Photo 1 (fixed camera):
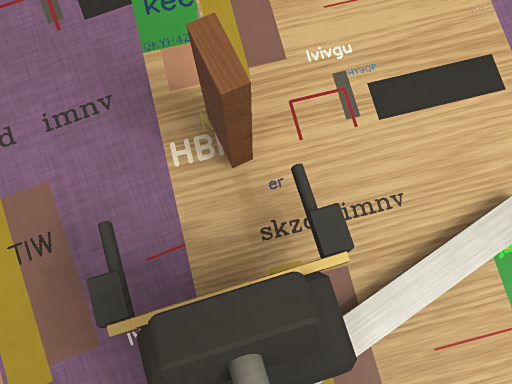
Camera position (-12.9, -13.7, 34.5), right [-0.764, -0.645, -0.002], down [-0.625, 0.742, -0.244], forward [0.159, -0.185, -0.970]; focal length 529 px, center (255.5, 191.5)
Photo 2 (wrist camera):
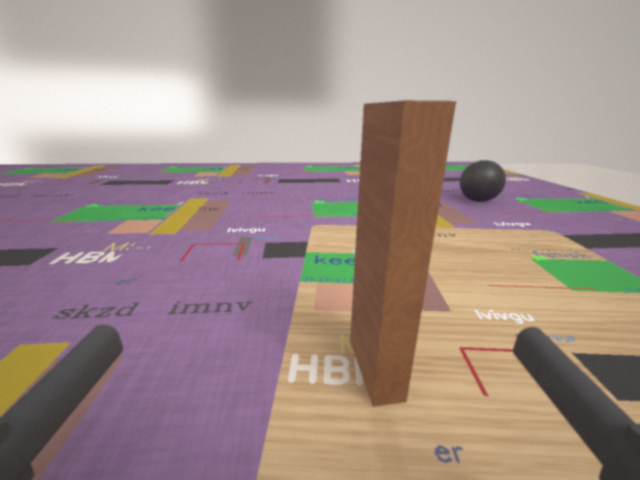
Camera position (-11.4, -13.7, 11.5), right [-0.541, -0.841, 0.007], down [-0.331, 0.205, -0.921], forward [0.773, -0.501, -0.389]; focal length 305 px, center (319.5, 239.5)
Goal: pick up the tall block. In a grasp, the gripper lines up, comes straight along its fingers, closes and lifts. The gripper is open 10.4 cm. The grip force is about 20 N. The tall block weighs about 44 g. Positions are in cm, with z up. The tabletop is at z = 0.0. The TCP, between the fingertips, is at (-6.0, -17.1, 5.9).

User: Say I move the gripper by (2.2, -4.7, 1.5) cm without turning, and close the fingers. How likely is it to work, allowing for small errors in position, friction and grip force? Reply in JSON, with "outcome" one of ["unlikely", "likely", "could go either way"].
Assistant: {"outcome": "likely"}

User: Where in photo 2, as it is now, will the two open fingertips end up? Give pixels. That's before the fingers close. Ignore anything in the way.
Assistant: (254, 229) and (529, 231)

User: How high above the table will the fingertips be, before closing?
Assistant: 7.4 cm

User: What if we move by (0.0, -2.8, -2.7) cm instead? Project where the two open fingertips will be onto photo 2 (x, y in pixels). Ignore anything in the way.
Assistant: (234, 372) and (535, 373)

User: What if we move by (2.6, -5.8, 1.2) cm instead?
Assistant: (277, 226) and (529, 227)

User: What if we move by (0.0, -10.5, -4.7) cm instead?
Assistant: (390, 336) and (599, 337)
